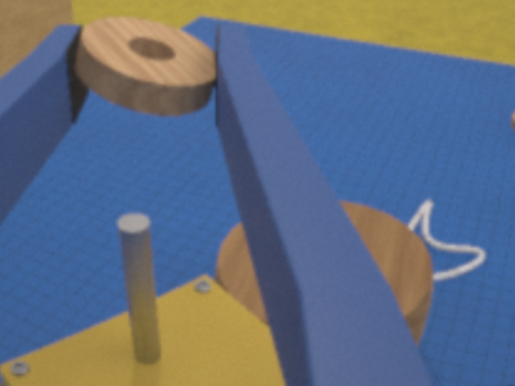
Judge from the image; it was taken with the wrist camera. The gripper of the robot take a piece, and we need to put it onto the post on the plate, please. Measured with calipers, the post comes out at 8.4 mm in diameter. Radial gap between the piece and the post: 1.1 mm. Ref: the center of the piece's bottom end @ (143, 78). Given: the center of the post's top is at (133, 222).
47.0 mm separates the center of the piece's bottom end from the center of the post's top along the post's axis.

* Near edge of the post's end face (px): (134, 232)
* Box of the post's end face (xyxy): [118, 213, 149, 232]
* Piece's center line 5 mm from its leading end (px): (149, 58)
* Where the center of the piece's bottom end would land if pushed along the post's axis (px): (155, 247)
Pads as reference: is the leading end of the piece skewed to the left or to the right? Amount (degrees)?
16° left
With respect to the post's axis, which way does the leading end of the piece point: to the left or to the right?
Left
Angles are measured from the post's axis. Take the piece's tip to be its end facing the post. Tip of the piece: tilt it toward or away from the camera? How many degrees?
Toward, 4°
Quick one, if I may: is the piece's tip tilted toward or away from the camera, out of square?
Away
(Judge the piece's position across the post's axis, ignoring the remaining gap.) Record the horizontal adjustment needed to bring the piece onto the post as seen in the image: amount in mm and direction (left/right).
5.1 mm left
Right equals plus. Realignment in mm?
-5.1 mm
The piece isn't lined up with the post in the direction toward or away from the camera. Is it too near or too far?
Too near
